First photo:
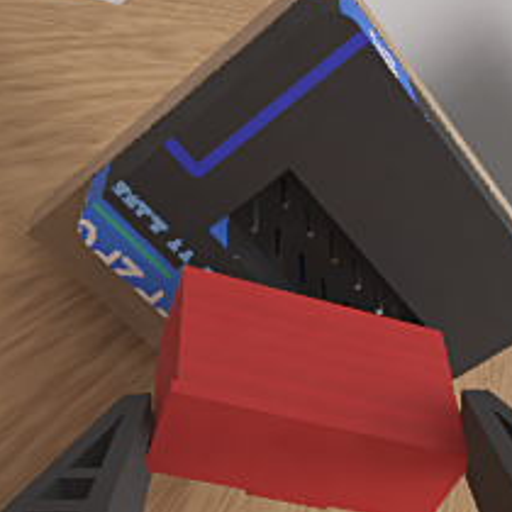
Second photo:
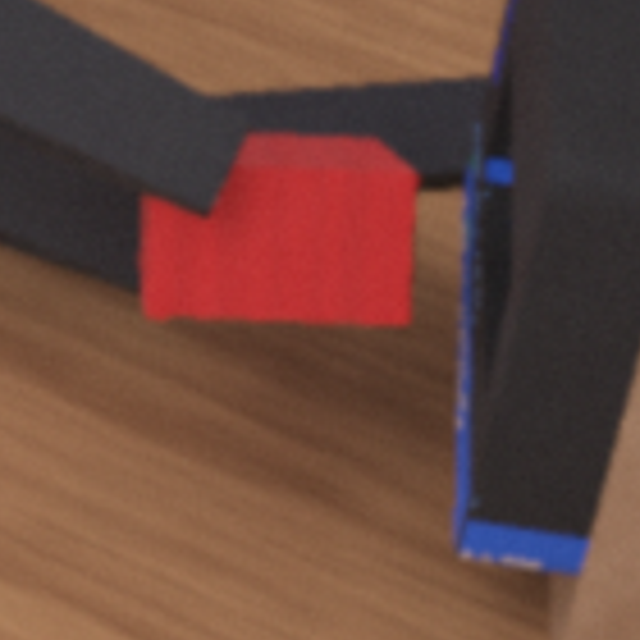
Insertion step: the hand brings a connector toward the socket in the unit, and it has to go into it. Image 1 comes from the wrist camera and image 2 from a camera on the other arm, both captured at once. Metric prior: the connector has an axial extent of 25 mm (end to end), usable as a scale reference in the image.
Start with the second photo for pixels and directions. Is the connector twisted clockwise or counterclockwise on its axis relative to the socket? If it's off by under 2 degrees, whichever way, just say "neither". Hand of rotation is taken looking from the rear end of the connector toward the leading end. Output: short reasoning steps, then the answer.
Across its leading end, its midline runs from [390, 297] to [396, 155]
Matched to the socket, that would run from [386, 281] to [400, 169]
So it's rolled about 32° counterclockwise
Answer: counterclockwise
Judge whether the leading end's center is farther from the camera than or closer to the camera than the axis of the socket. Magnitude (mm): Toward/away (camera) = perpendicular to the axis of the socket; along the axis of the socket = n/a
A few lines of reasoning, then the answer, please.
The second photo: leading end at [393, 226], socket at [498, 215]
The first photo: leading end at [300, 335], socket at [331, 290]
Let g be the gap along the axis, d the offset away from the second photo's camera, and s the offset downward in the second photo
s ≈ 2.7 mm
In the second photo it looks 10.3 mm out along the axis: 0.99 g + 0.11 d = 10.3
In the first photo it looks -5.3 mm across the axis (right is positive): -0.93 d - 0.37 s = -5.3
Solving: g = 9.9 mm, d = 4.6 mm
Answer: 4.6 mm farther
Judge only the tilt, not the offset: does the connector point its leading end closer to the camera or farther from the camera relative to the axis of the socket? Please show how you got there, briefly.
If it were straight, the connector would be seen about 86° from end-on
It's seen about 84° from end-on
Its rear end leans 86 - 84 = 2° closer to the camera, so its leading end points farther from the camera
Answer: farther
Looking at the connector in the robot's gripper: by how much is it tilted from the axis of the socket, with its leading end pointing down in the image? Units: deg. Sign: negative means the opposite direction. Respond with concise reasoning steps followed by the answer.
Leading end at [393, 226]
20 mm back along its center line: [196, 218]
If it were straight, that would be at [198, 195]
The difference has a component of 22.0 px down in the image
At about 9.86 px/mm, that's 22.0 / 9.86 = 2.2 mm
Its rear end leans asin(2.2 / 20) = 6° that way, so its leading end points up in the image
Answer: -6
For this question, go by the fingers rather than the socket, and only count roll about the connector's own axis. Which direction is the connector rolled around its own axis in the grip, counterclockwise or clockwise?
clockwise
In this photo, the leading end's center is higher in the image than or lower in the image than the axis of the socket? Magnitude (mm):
2.7 mm lower
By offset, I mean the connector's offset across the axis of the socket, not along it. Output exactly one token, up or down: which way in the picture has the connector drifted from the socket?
down
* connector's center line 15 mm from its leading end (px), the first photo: [305, 407]
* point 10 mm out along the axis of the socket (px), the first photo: [335, 326]
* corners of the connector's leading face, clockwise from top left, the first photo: [185, 264], [440, 330], [399, 396], [159, 339]
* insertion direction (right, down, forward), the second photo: [0.99, 0.15, -0.03]
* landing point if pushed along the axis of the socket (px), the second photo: [489, 241]
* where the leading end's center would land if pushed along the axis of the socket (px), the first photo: [297, 299]
